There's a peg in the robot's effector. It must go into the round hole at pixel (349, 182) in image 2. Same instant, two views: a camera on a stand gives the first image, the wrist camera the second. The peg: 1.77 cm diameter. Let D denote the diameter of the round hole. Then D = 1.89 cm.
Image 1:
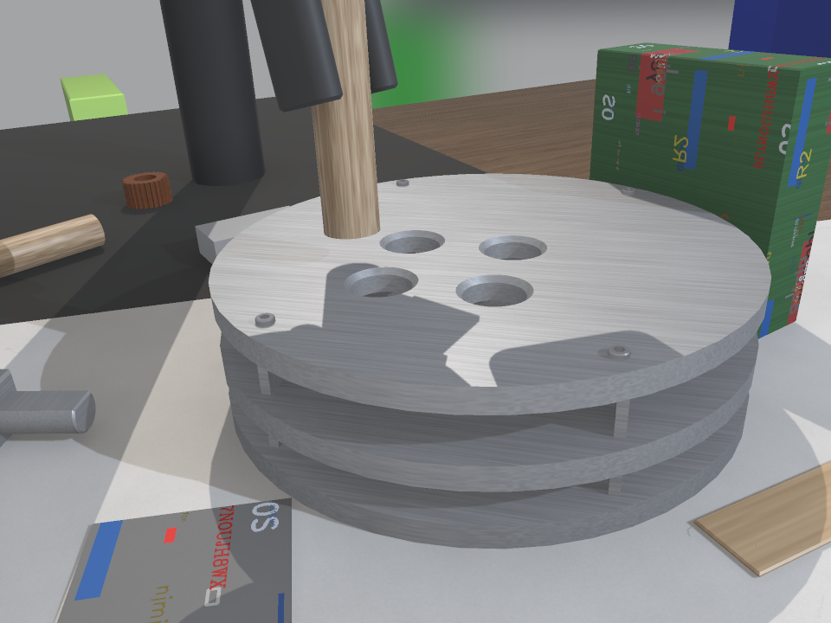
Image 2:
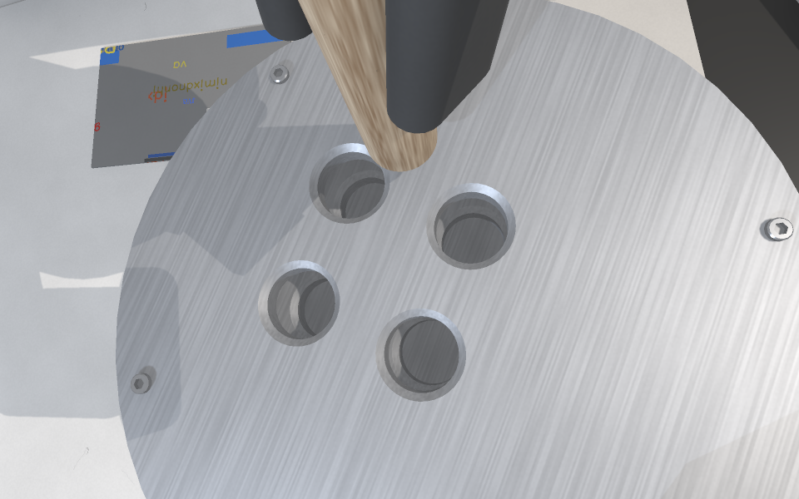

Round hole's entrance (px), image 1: (381, 281)
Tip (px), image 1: (352, 230)
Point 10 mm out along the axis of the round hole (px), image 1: (379, 250)
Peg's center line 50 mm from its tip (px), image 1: (338, 63)
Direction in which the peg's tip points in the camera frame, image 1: [0.05, 0.92, 0.38]
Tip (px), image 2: (401, 137)
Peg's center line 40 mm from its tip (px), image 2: (375, 42)
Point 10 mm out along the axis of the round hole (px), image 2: (338, 170)
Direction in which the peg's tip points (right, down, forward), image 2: [0.11, 0.18, 0.98]
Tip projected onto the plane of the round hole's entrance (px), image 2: (408, 153)
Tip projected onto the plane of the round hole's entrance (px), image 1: (354, 263)
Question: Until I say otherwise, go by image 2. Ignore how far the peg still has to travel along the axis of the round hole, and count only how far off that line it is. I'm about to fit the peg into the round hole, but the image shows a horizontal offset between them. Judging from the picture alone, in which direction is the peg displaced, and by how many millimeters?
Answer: Right, 16.1 mm.
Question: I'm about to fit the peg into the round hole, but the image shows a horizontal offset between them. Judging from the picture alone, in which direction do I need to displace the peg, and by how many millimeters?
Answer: Left, 16.1 mm.
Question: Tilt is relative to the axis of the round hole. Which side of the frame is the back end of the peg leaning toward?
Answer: Right
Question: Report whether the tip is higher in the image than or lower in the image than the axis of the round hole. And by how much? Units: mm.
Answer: Higher, 7.3 mm
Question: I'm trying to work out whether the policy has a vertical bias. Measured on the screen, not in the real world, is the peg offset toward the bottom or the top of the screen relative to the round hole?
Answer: Top
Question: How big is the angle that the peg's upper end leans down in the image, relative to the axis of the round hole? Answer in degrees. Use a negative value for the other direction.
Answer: 0
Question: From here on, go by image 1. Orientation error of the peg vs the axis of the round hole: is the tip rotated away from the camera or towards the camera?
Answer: Towards
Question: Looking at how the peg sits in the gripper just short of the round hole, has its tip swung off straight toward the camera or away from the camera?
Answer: Its tip has swung 3° toward the camera.
